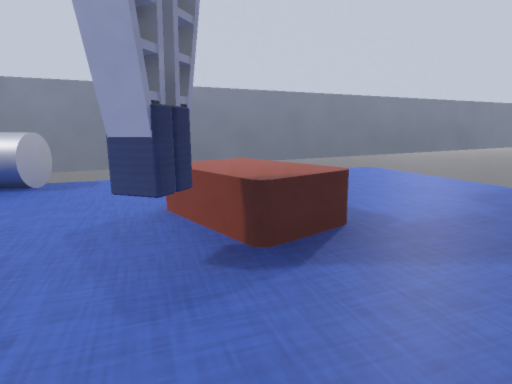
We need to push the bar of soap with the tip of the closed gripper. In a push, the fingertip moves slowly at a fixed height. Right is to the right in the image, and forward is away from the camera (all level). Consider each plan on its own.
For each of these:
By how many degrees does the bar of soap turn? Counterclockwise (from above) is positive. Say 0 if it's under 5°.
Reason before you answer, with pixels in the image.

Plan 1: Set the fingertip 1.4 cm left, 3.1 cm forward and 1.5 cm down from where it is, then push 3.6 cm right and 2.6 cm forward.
Center of mass: (248, 190)
Path: (146, 213) to (237, 199)
The line of the push goes through the center of mass.
That leaves almost no lever to turn it.
Answer: 0

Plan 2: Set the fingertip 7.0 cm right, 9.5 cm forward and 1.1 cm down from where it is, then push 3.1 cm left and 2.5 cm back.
Center of mass: (248, 190)
Path: (322, 180) to (271, 187)
The line of the push goes through the center of mass.
That leaves almost no lever to turn it.
Answer: 0

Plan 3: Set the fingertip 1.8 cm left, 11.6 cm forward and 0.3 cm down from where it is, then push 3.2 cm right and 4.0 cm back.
Center of mass: (248, 190)
Path: (180, 164) to (224, 171)
The line of the push goes through the center of mass.
That leaves almost no lever to turn it.
Answer: 0
